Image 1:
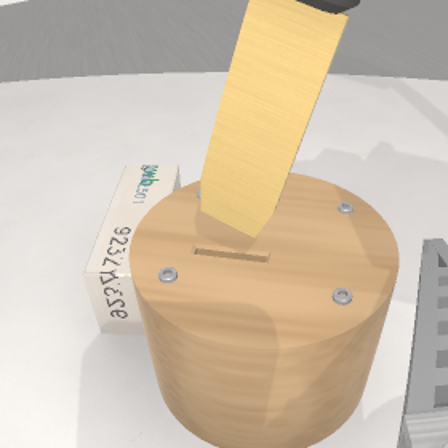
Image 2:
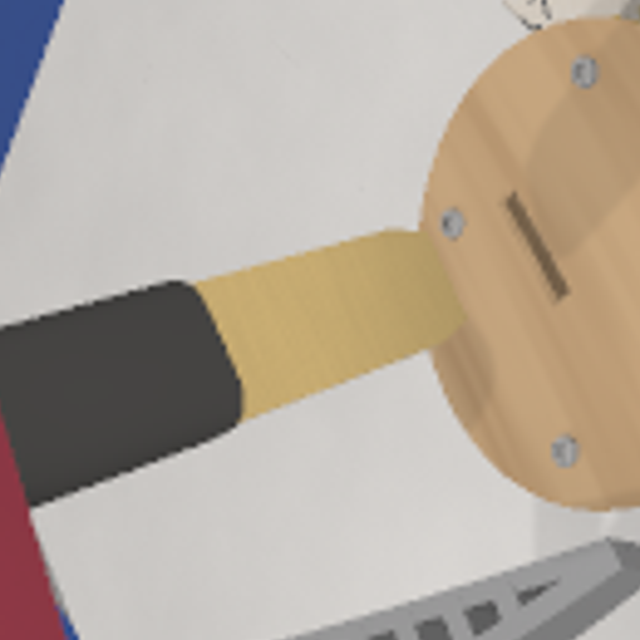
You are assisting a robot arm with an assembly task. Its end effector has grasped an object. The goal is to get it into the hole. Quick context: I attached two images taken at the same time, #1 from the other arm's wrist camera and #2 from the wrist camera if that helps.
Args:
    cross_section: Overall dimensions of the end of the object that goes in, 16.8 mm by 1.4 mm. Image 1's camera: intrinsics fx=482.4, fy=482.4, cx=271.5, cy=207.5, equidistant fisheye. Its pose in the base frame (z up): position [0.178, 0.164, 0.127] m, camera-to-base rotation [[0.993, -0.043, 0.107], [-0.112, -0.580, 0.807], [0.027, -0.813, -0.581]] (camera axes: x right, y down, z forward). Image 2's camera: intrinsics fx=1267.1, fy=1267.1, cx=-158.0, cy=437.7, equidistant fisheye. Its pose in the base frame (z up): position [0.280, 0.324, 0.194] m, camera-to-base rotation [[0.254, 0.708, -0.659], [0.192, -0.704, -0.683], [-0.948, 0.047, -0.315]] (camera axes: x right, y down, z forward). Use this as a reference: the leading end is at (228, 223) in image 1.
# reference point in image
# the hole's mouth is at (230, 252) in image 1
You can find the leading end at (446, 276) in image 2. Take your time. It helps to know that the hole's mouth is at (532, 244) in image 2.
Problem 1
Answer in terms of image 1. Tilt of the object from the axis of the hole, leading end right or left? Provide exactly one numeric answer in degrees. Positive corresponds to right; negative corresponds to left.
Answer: -15
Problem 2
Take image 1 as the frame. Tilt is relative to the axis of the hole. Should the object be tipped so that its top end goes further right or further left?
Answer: left
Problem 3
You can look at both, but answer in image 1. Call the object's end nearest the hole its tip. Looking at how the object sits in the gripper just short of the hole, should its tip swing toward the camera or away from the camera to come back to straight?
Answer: Its tip should swing 3° toward the camera.
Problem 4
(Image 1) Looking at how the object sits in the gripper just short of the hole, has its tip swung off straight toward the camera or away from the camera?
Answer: Its tip has swung 3° away from the camera.
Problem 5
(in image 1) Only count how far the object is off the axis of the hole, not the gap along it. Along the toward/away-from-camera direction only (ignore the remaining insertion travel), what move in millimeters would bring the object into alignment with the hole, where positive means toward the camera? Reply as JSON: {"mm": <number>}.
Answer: {"mm": -7}
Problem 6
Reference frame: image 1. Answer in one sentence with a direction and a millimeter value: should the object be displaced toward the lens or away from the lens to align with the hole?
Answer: It should be displaced 7 mm away from the lens.
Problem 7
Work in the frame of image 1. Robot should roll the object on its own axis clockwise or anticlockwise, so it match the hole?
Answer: anticlockwise
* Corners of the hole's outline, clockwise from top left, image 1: (196, 245), (267, 253), (265, 260), (193, 251)
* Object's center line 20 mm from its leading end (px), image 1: (252, 145)
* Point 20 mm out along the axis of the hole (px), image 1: (227, 183)
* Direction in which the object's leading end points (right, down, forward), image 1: [-0.29, 0.76, 0.58]
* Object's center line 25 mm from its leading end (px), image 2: (336, 312)
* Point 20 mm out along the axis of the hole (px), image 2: (438, 238)
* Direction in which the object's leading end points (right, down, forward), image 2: [0.86, -0.27, 0.43]
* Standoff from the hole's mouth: 14 mm
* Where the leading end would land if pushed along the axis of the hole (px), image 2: (510, 279)
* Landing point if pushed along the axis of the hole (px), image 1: (229, 271)
